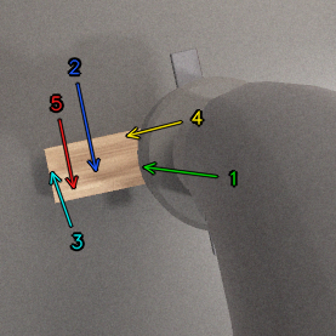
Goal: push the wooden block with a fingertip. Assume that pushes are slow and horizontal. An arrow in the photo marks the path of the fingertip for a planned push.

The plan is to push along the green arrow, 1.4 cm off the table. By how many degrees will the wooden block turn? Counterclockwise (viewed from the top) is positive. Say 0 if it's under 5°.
0
